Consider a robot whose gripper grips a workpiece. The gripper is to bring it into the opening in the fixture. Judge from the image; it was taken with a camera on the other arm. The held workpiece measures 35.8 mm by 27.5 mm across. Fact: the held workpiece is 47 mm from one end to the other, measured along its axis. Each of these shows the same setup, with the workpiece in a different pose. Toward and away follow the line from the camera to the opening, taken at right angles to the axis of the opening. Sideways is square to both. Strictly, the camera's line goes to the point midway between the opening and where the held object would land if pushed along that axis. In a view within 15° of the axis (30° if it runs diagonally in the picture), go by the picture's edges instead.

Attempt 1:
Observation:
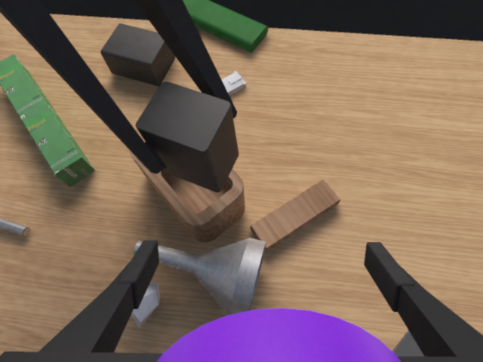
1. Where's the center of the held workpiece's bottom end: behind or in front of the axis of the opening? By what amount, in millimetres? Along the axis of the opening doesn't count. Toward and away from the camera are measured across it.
In front, 4.6 mm

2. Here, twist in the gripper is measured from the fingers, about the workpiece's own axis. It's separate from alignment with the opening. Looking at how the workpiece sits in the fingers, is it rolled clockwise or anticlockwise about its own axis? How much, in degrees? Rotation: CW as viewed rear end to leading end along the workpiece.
Anticlockwise, 25.9 degrees
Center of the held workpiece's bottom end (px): [201, 162]
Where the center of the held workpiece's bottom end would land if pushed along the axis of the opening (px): [207, 181]
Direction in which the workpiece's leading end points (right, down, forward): [0.07, 0.40, 0.92]

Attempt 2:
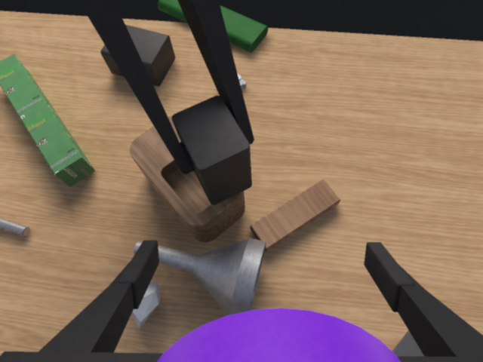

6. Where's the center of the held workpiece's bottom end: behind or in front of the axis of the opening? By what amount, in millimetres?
In front, 5.6 mm

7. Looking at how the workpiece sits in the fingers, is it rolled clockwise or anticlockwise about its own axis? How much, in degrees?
0.0 degrees
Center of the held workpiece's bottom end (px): [219, 172]
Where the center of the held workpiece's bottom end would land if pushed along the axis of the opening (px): [221, 179]
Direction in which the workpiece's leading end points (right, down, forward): [0.05, 0.41, 0.91]

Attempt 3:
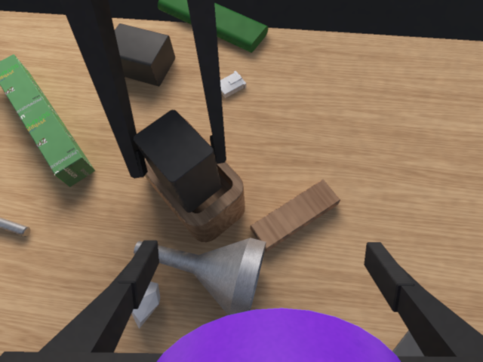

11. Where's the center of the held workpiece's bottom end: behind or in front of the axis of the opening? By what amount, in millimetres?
0.0 mm

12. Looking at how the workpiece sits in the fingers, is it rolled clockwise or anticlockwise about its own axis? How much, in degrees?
Anticlockwise, 30.9 degrees
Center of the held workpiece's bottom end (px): [188, 180]
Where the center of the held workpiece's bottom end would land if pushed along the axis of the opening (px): [188, 181]
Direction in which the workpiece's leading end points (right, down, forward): [0.04, 0.40, 0.91]

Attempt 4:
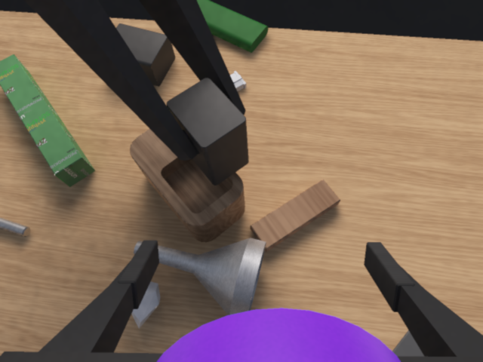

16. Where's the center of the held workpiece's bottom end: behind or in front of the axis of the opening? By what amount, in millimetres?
Behind, 8.8 mm

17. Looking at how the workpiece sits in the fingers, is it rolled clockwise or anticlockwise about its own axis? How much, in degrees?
Clockwise, 12.8 degrees
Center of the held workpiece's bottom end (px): [216, 154]
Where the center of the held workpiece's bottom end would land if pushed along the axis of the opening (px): [217, 159]
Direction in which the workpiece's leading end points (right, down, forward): [0.05, 0.40, 0.91]

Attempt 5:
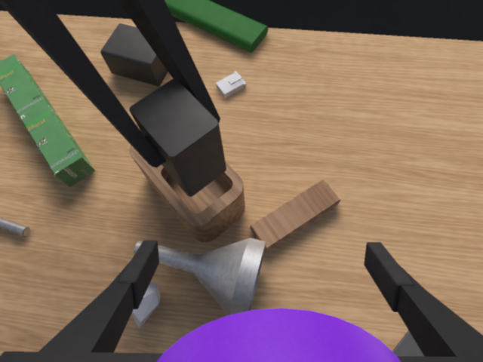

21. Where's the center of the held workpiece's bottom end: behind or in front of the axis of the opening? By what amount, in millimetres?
0.0 mm

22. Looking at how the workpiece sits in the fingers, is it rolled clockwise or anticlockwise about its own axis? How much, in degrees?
0.0 degrees
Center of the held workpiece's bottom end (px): [190, 162]
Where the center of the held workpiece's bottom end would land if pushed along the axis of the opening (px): [196, 178]
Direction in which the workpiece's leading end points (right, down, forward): [0.04, 0.40, 0.91]

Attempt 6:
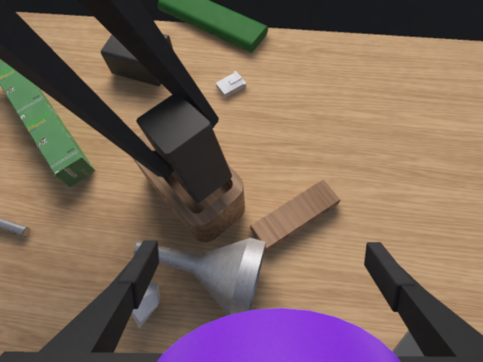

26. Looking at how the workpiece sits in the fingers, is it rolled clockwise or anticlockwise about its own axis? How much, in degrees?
Clockwise, 13.6 degrees
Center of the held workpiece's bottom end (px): [200, 173]
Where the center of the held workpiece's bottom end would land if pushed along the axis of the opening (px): [201, 177]
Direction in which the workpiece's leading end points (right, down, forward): [0.21, 0.55, 0.81]

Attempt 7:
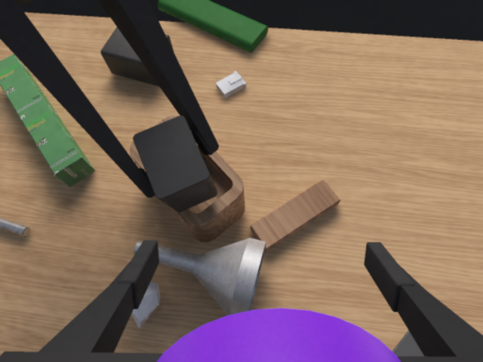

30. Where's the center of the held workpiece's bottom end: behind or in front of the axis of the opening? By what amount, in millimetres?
In front, 1.5 mm

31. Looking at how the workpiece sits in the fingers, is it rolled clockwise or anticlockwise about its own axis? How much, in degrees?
Clockwise, 15.4 degrees
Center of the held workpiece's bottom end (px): [186, 178]
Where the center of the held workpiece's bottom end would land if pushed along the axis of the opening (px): [188, 183]
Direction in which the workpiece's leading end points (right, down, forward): [0.01, 0.22, 0.97]
